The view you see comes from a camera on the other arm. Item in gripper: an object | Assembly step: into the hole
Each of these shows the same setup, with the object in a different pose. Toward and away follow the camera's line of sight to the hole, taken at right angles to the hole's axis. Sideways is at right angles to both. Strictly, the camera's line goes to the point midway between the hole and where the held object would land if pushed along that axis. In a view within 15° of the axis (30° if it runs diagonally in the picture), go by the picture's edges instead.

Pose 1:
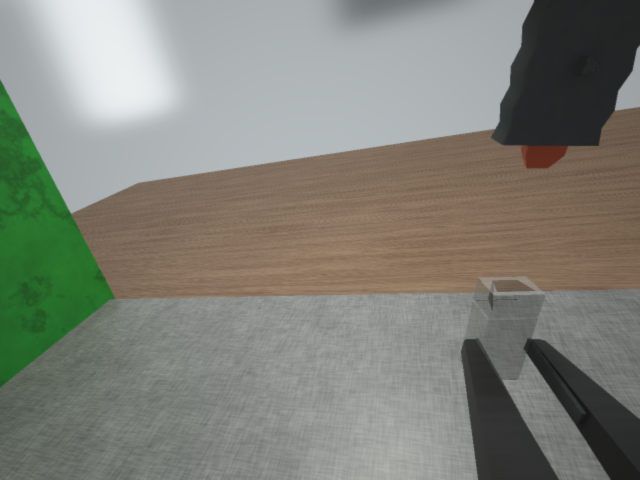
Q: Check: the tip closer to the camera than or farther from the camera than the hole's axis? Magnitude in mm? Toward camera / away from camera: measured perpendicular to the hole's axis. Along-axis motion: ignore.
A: 2 mm farther
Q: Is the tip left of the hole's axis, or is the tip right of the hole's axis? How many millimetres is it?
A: 2 mm left
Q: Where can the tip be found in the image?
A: [534, 166]

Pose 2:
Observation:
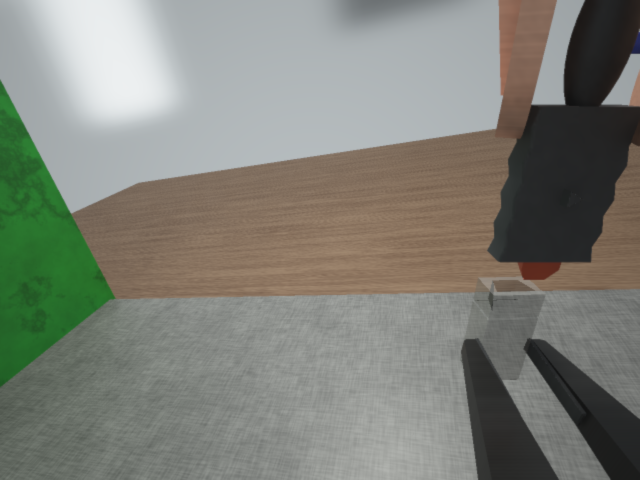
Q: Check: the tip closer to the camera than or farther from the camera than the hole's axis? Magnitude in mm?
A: 3 mm closer
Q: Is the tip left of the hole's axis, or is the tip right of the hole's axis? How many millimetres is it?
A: 4 mm right
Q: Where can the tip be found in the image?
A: [530, 277]

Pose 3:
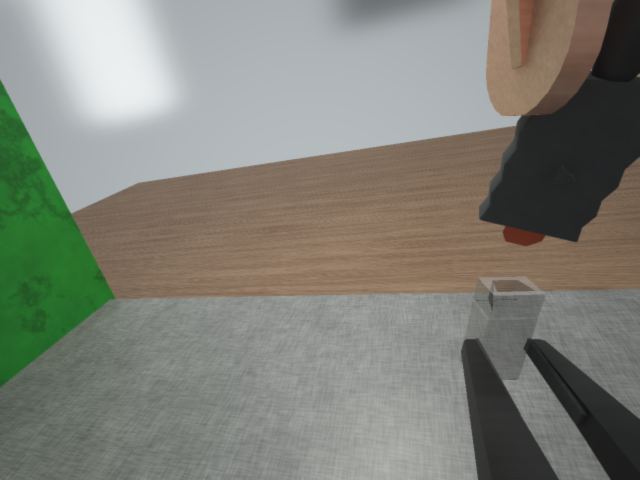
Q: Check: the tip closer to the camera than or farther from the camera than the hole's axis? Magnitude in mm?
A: 1 mm farther
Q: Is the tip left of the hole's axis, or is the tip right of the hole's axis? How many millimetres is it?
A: 2 mm left
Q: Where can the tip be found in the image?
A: [515, 240]

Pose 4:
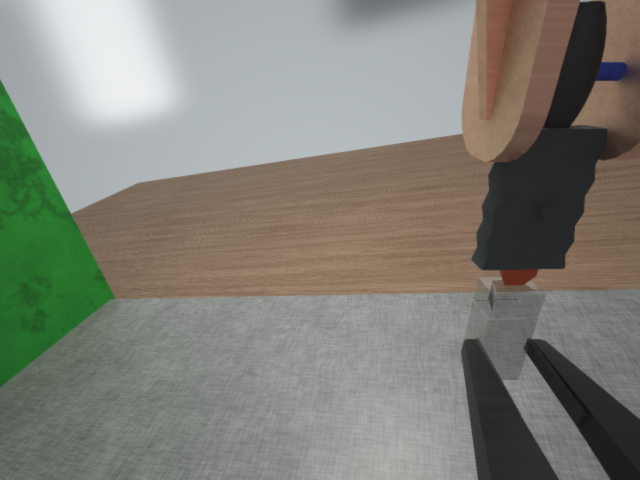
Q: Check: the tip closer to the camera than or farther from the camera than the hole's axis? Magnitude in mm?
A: 0 mm
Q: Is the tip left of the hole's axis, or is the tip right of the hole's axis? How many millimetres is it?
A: 0 mm
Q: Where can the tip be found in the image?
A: [511, 282]

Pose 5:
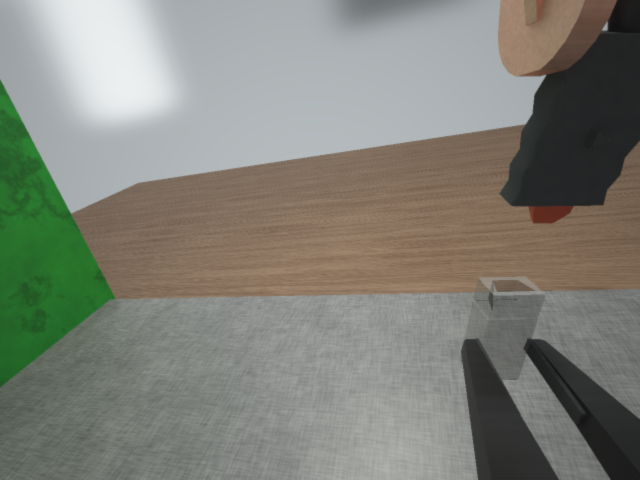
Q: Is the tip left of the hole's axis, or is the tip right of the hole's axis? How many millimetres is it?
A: 2 mm right
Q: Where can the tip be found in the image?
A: [540, 220]
